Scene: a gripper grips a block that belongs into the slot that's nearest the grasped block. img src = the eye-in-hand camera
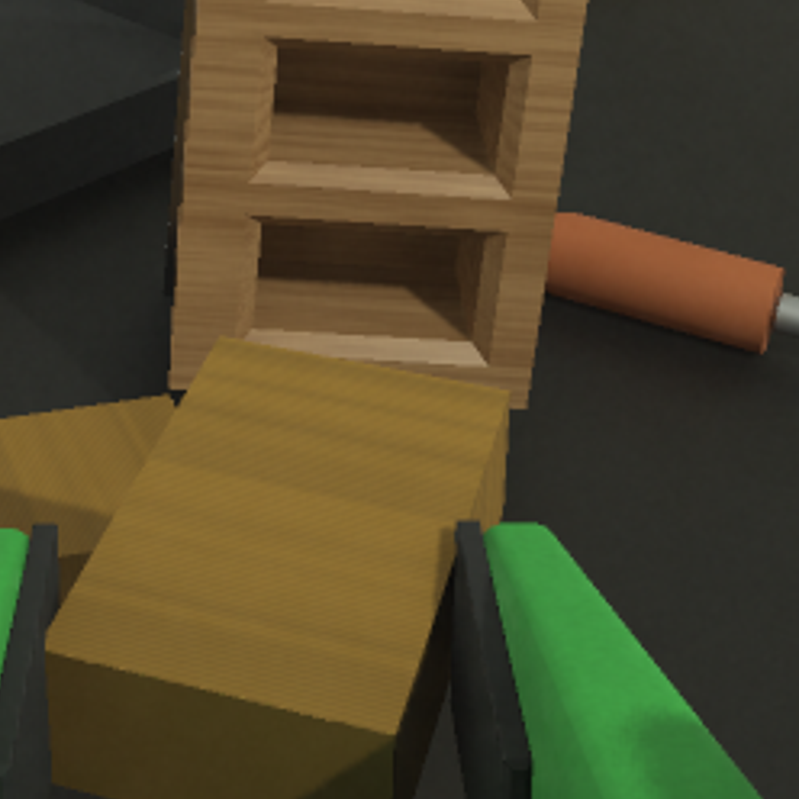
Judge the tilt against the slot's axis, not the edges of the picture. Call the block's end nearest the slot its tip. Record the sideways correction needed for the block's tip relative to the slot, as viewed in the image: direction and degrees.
Left, 20°
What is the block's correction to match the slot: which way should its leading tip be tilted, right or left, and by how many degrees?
Left, 20 degrees
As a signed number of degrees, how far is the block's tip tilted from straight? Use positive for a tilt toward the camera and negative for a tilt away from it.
+2°
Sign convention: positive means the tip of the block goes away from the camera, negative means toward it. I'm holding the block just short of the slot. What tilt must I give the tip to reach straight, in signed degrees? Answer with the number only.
2
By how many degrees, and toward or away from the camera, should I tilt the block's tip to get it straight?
2 degrees, away from the camera.
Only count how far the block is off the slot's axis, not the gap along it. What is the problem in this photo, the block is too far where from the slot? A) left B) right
A
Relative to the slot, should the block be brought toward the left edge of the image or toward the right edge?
It should be brought toward the right edge.
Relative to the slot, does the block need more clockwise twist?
Yes.
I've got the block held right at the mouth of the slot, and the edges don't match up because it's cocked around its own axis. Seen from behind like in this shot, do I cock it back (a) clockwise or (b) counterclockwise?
a
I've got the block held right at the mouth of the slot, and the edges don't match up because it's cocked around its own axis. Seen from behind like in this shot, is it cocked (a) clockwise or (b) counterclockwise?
b
